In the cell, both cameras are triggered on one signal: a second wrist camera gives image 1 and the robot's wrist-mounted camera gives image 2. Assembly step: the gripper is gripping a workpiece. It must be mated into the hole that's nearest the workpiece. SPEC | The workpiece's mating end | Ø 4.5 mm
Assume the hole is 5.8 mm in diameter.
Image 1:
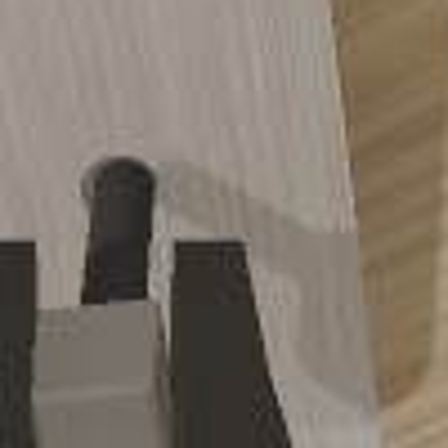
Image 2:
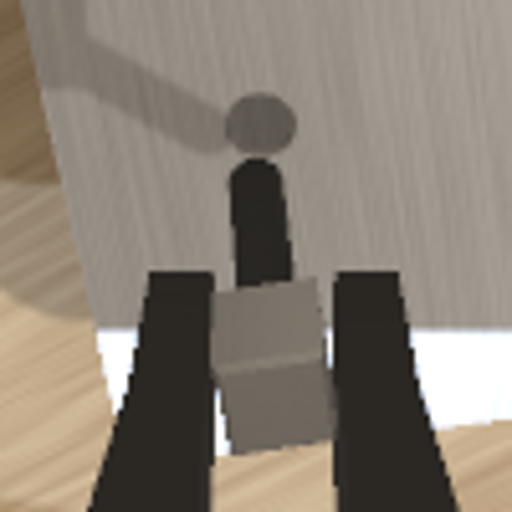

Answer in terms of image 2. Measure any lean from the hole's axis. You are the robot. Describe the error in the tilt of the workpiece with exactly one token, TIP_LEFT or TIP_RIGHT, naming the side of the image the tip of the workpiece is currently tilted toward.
TIP_LEFT

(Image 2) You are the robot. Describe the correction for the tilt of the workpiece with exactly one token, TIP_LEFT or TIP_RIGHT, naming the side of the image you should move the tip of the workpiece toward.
TIP_RIGHT

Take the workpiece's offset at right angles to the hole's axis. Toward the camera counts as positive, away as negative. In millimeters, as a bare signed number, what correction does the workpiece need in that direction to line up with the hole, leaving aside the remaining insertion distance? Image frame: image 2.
2.9

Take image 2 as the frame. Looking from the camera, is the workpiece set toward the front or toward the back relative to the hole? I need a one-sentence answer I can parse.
It is set toward the back.
